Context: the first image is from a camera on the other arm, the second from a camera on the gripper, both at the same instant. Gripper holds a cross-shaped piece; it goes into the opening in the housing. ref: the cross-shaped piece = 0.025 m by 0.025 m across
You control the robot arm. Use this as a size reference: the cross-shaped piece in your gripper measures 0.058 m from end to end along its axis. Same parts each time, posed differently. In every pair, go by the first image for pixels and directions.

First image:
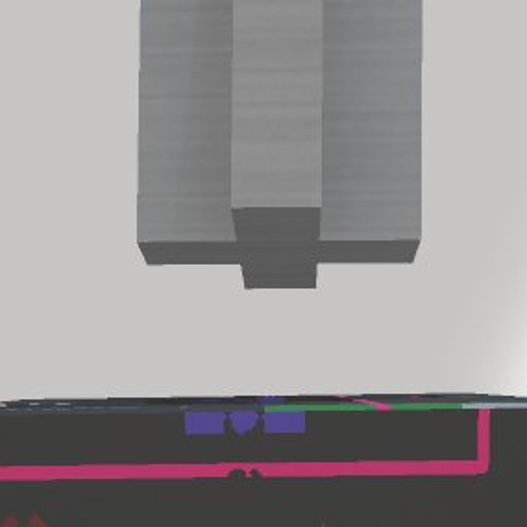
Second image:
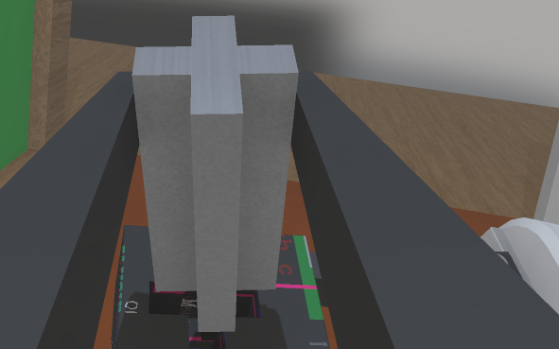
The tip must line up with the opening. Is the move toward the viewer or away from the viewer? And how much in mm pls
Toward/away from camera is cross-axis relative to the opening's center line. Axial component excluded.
0.1 mm toward
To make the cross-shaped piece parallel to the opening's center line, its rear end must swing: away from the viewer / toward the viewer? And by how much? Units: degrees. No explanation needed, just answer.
11 deg toward
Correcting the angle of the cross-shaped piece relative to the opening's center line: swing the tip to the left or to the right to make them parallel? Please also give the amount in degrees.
1 deg right
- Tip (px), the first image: (278, 252)
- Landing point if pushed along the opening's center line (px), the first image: (279, 398)

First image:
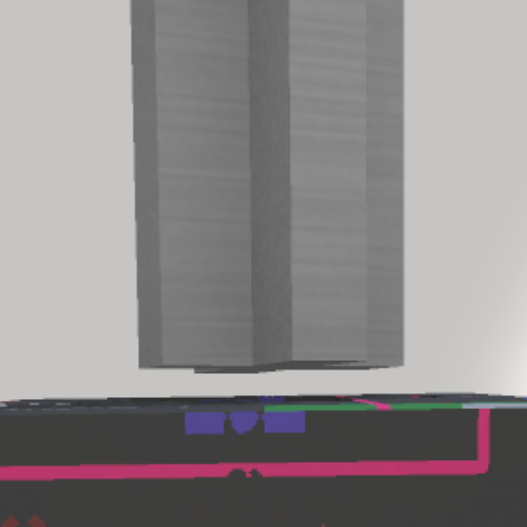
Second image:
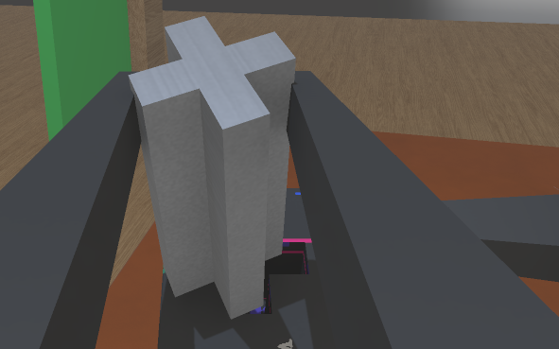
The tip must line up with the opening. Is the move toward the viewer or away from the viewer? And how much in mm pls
6.1 mm toward
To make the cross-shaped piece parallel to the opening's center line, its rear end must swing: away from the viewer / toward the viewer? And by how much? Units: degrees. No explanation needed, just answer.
2 deg toward
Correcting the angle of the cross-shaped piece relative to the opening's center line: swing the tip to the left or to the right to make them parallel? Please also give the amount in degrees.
0 deg
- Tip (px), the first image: (272, 367)
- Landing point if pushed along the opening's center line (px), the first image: (272, 397)

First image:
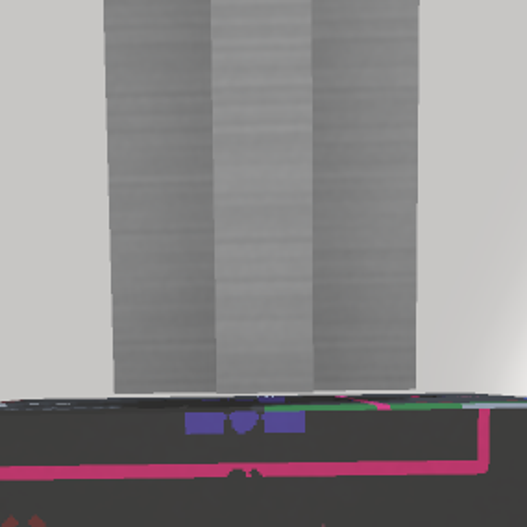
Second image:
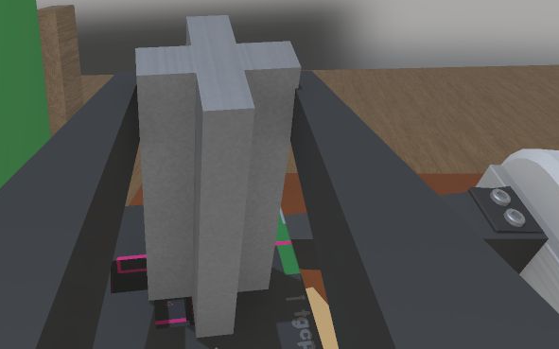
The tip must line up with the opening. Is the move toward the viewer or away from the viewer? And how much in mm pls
7.6 mm away
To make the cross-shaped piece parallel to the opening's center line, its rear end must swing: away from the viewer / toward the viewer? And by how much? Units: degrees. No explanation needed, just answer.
0 deg
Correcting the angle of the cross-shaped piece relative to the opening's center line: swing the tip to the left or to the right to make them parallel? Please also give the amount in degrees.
0 deg
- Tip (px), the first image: (264, 391)
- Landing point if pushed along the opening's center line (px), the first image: (264, 400)

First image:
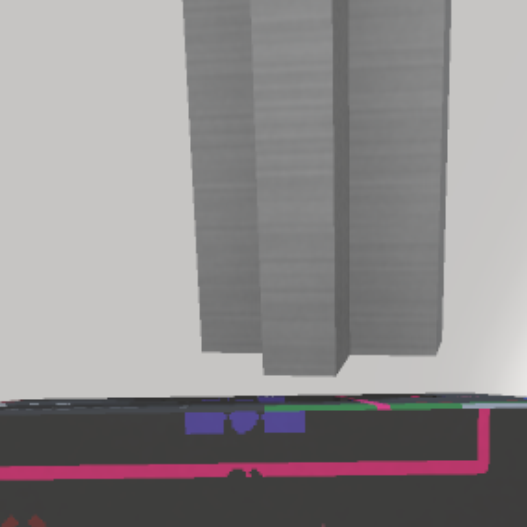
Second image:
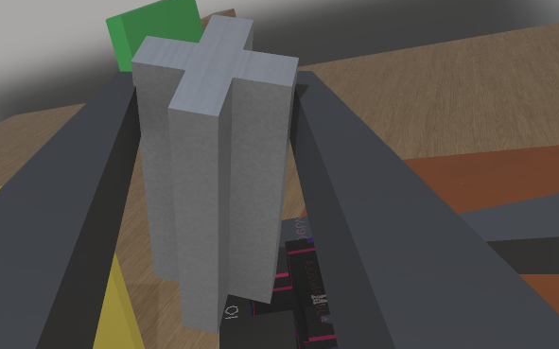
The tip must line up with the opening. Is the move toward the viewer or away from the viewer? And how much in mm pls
19.1 mm toward
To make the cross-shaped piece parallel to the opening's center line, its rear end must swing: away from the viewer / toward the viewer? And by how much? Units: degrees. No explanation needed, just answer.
15 deg away
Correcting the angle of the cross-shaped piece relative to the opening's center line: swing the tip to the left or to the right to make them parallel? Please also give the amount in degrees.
1 deg left
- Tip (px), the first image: (322, 346)
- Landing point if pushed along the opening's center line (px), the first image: (322, 394)

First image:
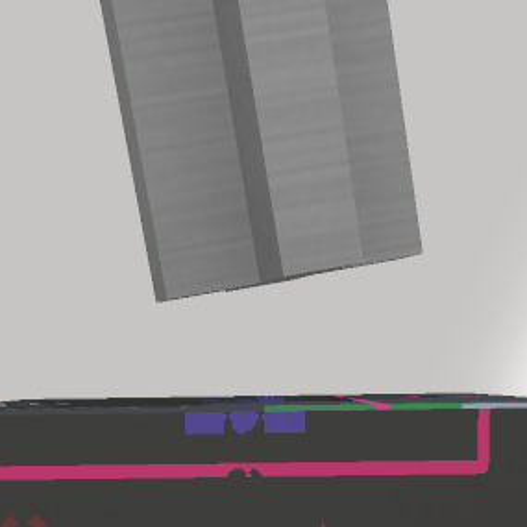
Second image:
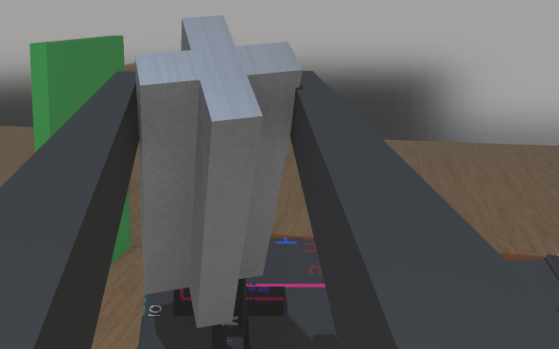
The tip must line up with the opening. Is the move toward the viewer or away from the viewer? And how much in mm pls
6.0 mm toward
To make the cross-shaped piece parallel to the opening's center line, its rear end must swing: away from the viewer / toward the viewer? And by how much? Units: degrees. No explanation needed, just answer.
4 deg away
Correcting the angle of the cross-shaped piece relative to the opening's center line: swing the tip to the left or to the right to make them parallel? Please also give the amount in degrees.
9 deg left
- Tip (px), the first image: (287, 278)
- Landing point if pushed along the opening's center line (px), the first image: (288, 397)
